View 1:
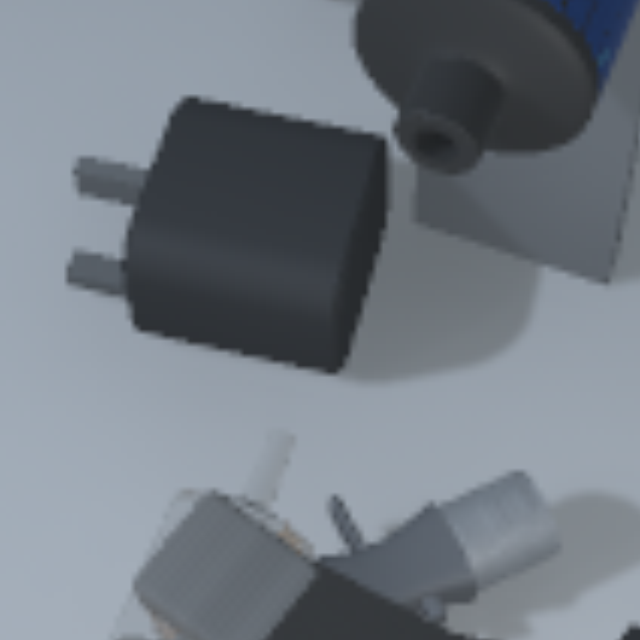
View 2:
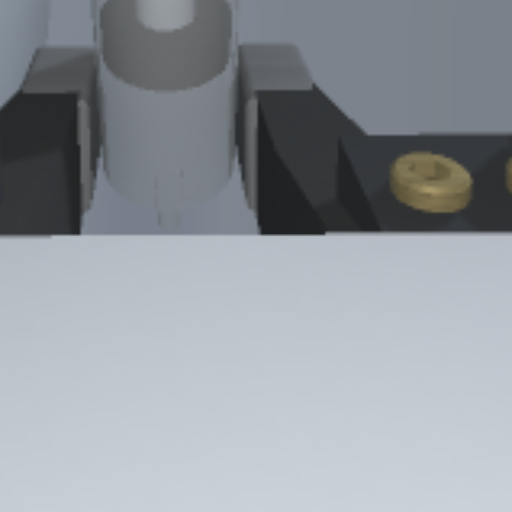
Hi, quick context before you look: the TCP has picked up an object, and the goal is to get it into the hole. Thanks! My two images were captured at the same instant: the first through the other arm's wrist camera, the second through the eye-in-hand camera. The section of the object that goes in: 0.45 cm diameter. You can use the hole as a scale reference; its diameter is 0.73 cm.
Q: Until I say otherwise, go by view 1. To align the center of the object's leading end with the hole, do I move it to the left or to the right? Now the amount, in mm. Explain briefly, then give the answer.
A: Tip at (283, 435), hole at (435, 145)
Gap along the axis ≈ 52.9 mm
Pushed straight in, it lands at (425, 140)
Its miss has a component of 11.3 px to the left
Scale that way ≈ 6.78 px/mm
Offset = 11.3 / 6.78 = 1.7 mm
So: right, 1.7 mm

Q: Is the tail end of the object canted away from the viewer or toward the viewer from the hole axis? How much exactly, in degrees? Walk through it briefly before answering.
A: If it were straight, the object would be seen about 65° from end-on
It's seen about 72° from end-on
Its tail end leans 72 - 65 = 7° away from the viewer, so its tip points toward the viewer
So: away, 7 degrees

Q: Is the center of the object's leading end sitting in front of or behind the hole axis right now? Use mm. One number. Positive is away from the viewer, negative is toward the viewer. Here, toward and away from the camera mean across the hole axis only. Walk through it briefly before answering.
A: View 1: tip at (283, 435), hole at (435, 145)
View 2: tip at (169, 222), hole at (136, 426)
Let g be the gap along the axis, d the offset away from view 1's camera, and s the offset to the right in view 1
s ≈ -1.7 mm
In view 1 it looks 43.6 mm out along the axis: 0.82 g + 0.57 d = 43.6
In view 2 it looks 0.2 mm across the axis (right is positive): -1.0 d - 0.1 s = 0.2
Solving: g = 53.2 mm, d = 0.0 mm
So: 0.0

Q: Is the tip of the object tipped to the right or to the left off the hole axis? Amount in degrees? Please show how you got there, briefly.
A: Tip at (283, 435)
10 mm back along its center line: (255, 501)
If it were straight, that would be at (253, 497)
The difference has a component of 2.5 px to the right
At about 7.63 px/mm, that's 2.5 / 7.63 = 0.3 mm
Its tail end leans asin(0.3 / 10) = 2° that way, so its tip points to the left
So: left, 2 degrees
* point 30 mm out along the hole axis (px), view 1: (359, 306)
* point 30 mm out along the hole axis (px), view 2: (152, 323)
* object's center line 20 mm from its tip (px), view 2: (167, 126)
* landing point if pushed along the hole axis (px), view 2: (139, 417)
